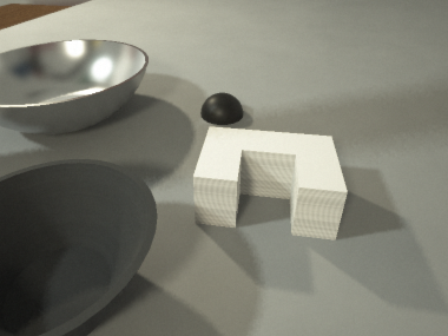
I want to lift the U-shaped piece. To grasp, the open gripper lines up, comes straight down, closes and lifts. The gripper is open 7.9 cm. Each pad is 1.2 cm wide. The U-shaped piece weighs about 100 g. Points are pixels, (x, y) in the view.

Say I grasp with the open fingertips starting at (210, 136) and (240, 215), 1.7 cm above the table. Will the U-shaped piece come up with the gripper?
Yes.
